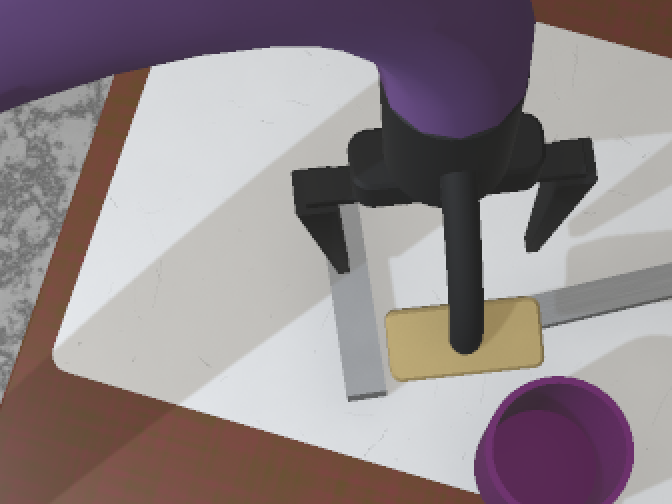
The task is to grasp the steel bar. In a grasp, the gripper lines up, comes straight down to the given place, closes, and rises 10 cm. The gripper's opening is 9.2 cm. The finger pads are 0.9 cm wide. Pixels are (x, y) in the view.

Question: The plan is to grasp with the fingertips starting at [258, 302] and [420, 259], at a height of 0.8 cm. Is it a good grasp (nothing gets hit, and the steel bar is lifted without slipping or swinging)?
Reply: Yes.
